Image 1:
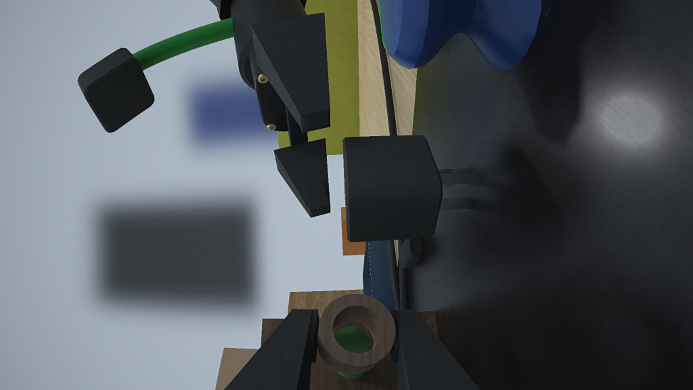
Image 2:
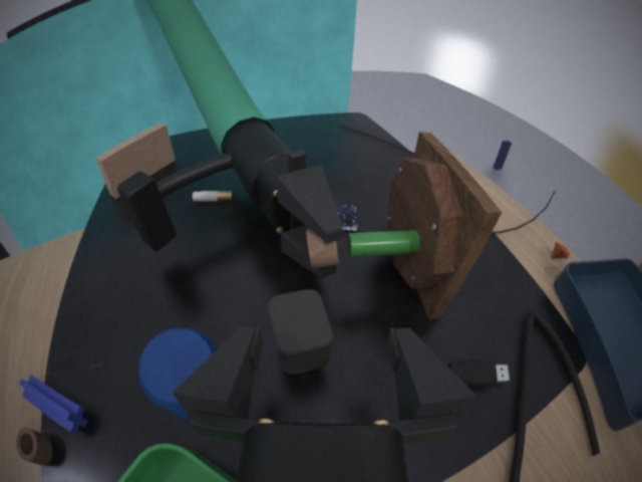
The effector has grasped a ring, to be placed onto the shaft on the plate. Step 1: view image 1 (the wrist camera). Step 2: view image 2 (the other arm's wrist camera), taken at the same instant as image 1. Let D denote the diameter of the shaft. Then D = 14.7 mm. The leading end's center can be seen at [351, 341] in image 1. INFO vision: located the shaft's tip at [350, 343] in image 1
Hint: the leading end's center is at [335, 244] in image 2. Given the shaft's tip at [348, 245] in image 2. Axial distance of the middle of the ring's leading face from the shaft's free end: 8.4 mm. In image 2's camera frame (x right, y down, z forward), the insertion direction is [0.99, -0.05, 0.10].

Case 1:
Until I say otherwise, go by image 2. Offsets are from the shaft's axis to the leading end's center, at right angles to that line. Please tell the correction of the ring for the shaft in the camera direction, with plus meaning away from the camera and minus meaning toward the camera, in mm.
-1 mm

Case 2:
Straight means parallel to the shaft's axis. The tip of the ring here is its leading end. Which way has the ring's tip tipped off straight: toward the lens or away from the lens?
Toward the lens, by 6°.

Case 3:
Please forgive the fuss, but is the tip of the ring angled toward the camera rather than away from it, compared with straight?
Yes

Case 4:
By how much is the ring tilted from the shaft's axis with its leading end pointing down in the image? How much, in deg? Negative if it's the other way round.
-6

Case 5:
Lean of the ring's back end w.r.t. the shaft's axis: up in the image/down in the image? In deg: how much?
6° down
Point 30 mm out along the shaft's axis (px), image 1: [350, 320]
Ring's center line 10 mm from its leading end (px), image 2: [319, 247]
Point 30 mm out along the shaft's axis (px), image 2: [300, 247]
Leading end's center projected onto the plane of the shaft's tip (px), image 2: [348, 243]
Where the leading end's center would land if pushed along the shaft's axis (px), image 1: [351, 347]
